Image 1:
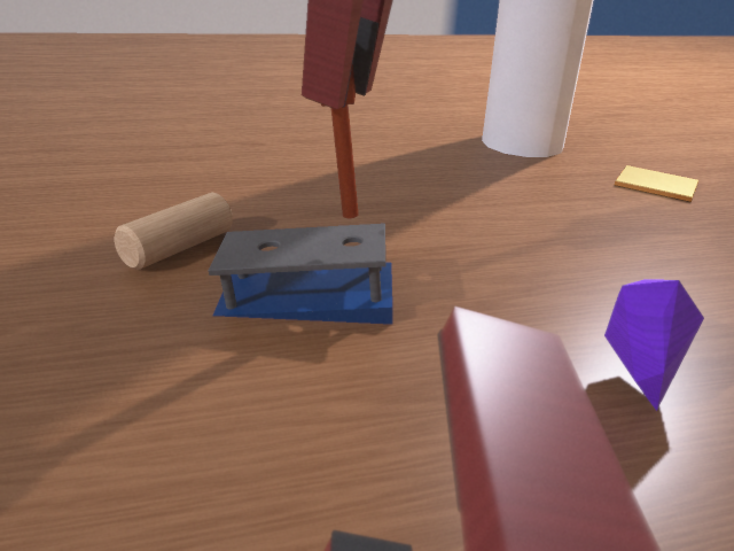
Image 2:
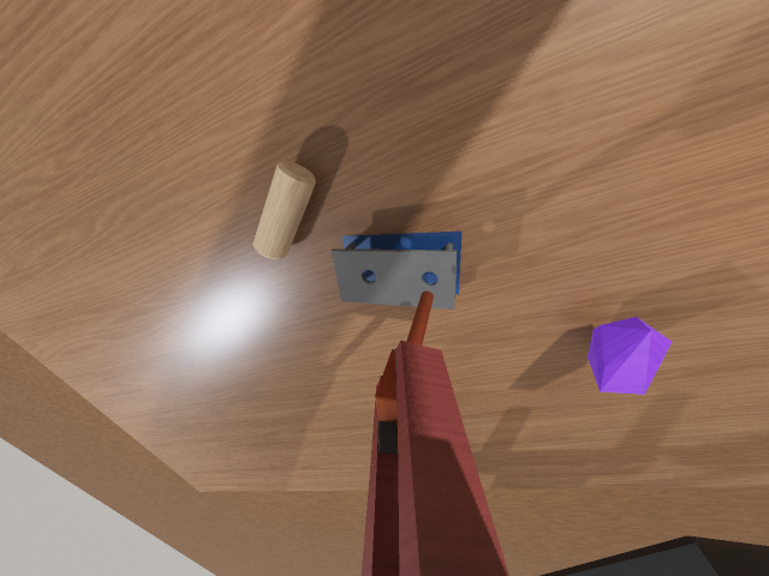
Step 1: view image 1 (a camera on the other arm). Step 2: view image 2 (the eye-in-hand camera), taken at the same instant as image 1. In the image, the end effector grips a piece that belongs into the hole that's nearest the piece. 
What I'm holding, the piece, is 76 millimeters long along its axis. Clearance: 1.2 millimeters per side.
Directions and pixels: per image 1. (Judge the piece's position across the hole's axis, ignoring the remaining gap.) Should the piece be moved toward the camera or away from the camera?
away from the camera
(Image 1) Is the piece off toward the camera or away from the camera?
toward the camera
